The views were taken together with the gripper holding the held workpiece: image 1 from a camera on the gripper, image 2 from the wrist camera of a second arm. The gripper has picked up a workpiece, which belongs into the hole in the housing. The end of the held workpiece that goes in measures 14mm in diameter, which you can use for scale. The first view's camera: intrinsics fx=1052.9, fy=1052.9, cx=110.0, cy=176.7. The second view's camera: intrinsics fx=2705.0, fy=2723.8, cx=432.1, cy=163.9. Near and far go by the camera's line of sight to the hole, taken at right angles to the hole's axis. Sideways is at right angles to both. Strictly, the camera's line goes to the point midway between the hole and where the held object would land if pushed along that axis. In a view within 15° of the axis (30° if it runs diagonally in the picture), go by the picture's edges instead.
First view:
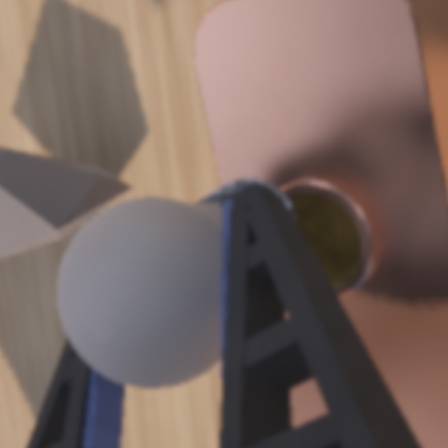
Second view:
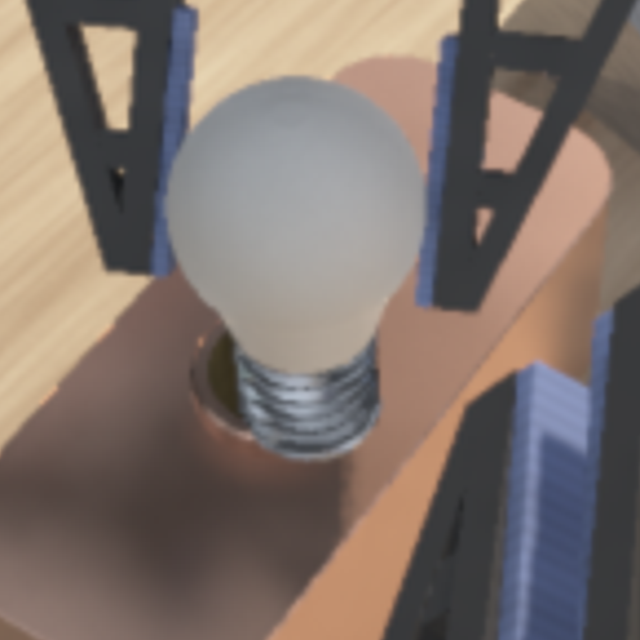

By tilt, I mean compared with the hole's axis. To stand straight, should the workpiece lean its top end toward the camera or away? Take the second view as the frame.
toward

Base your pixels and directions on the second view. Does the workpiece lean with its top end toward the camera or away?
away

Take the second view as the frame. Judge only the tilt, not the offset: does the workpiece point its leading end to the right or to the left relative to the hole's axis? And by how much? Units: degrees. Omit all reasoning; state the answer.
1° right

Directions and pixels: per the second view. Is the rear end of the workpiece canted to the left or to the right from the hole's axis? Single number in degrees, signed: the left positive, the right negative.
1

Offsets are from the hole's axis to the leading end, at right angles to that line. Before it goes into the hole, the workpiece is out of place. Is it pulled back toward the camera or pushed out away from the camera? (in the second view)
Pulled back

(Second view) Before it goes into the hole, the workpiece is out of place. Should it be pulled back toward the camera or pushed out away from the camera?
Pushed out
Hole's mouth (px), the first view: (313, 241)
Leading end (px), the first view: (255, 221)
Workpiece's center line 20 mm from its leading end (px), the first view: (188, 267)
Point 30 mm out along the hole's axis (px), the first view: (206, 314)
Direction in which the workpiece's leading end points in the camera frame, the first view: [0.55, -0.27, 0.79]
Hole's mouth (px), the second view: (279, 367)
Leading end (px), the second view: (311, 409)
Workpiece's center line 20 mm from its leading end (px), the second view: (301, 273)
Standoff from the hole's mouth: 3.2 mm
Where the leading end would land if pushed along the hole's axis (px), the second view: (312, 428)
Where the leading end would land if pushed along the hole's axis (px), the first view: (265, 214)

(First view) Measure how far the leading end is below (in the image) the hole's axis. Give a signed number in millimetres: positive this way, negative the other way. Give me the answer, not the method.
-7.0

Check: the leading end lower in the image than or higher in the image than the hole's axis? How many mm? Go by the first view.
7.0 mm higher

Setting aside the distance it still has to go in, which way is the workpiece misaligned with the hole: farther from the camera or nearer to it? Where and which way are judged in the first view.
Farther

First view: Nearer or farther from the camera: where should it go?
nearer
